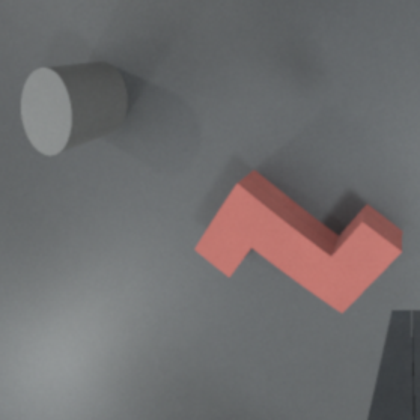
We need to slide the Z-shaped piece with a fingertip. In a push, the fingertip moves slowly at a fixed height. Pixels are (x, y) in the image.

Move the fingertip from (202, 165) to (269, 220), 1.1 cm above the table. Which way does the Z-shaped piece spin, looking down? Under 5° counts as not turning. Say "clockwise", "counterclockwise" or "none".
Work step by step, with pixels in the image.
In the image, it goes mostly right.
The center of mass is at (296, 241).
The push's line passes through the center of mass.
Pushing right, through the center of mass, slides it with almost no turn.
Answer: none
